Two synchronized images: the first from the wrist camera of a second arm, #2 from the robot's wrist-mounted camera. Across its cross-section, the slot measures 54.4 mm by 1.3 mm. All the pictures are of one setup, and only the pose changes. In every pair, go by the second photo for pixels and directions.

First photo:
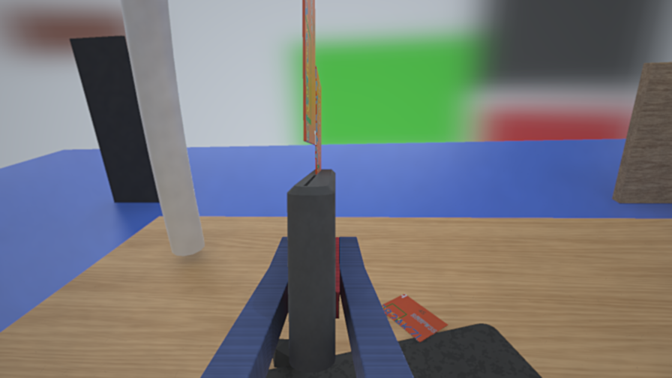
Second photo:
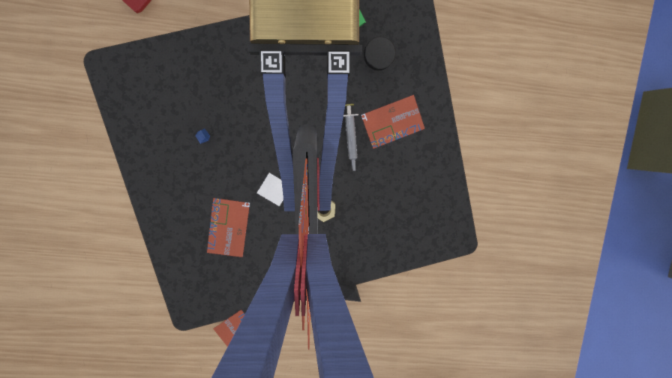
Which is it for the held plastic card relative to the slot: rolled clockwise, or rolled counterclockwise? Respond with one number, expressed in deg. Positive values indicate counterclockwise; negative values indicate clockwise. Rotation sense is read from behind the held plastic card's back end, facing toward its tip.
0

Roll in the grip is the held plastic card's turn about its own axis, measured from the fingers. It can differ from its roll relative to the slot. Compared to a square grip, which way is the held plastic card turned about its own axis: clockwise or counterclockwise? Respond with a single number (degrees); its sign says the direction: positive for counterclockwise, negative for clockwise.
0

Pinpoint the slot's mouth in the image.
[307, 190]

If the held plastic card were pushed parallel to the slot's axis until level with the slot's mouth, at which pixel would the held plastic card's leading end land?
[307, 190]

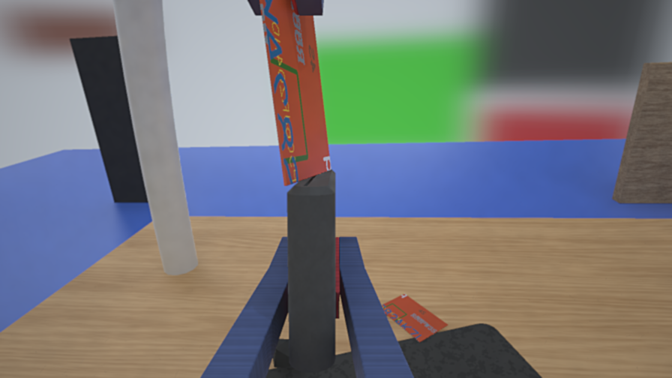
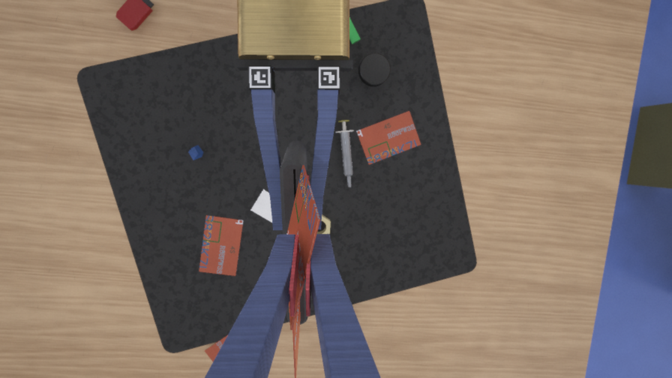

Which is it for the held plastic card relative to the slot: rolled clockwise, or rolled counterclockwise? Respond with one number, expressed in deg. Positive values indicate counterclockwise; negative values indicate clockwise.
-14

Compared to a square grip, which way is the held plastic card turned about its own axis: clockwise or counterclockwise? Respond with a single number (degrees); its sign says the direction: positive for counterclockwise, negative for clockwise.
-14

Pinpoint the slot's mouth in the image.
[295, 208]

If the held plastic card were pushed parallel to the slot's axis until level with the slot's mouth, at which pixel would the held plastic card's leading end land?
[294, 203]

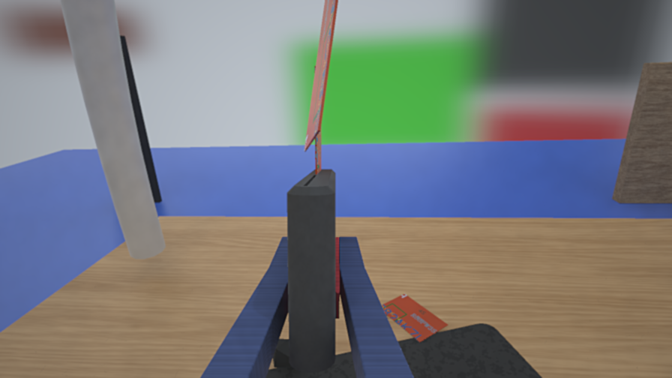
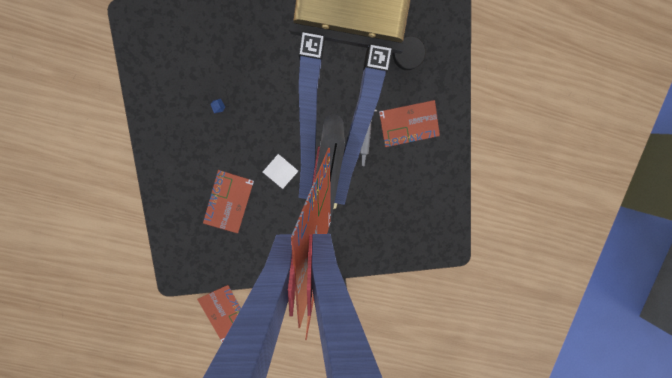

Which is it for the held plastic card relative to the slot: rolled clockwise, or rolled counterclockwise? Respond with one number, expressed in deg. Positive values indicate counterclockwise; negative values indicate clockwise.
+9

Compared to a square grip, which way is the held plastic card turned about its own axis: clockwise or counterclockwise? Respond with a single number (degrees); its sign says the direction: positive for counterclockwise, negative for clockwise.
+1

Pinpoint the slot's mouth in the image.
[329, 181]

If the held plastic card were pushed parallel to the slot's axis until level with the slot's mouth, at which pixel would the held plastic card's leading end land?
[329, 178]

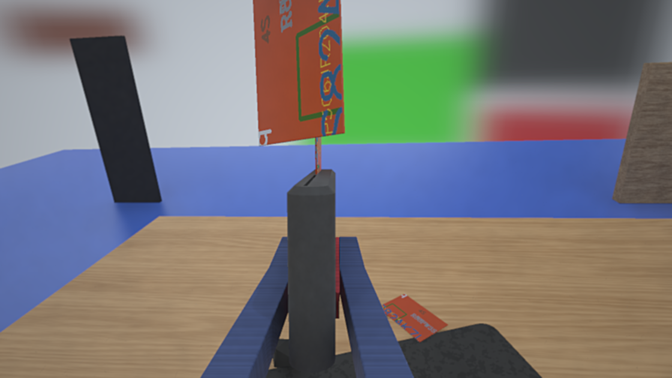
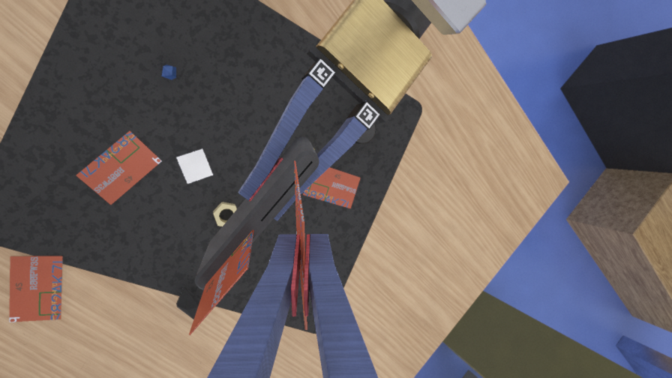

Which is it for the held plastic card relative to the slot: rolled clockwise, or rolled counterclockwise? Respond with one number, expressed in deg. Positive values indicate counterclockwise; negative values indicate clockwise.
+41

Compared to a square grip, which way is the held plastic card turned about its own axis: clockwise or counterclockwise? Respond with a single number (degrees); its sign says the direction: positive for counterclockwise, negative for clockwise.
0

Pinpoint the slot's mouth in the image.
[286, 191]

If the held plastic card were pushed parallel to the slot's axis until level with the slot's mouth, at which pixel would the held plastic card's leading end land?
[295, 193]
